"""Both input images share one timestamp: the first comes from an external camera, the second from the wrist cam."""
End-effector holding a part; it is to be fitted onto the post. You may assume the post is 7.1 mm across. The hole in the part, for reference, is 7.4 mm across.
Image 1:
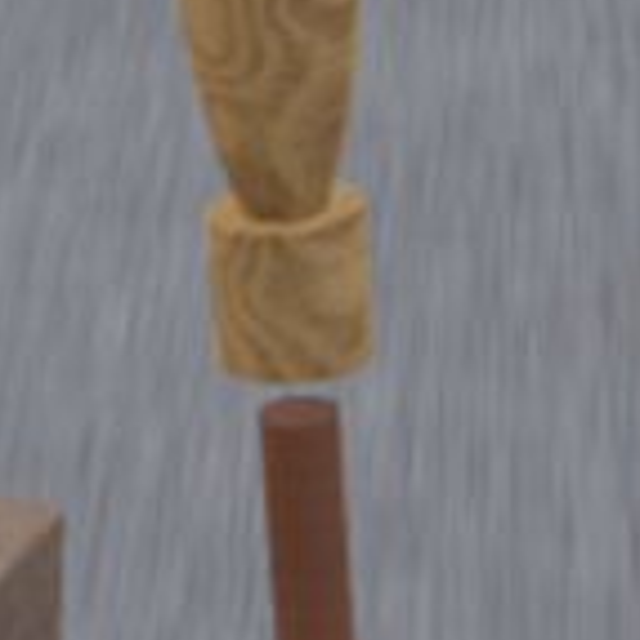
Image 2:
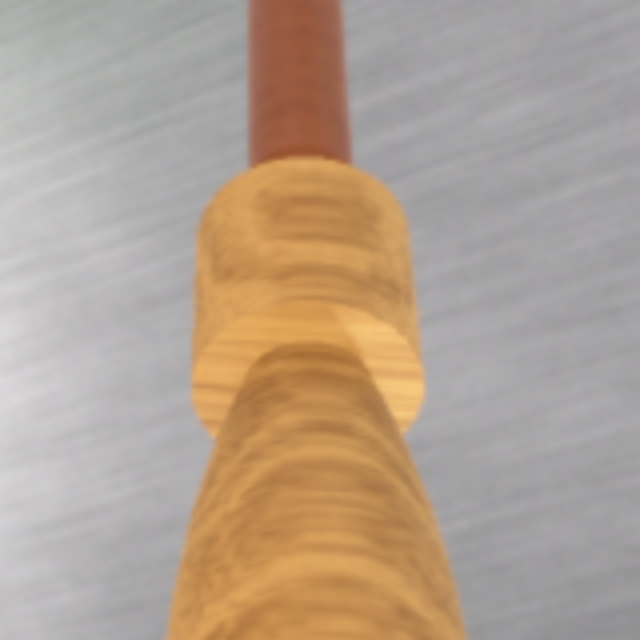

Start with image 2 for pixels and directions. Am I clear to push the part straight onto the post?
Yes. It's lined up and straight, so slide it straight on.
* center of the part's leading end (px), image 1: (294, 355)
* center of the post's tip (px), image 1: (298, 411)
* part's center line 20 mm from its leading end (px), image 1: (279, 135)
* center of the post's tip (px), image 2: (301, 189)
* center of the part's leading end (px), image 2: (302, 239)
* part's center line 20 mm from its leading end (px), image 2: (310, 471)
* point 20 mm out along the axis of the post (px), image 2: (308, 404)
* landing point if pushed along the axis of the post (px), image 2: (301, 189)
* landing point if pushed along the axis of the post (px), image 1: (298, 411)
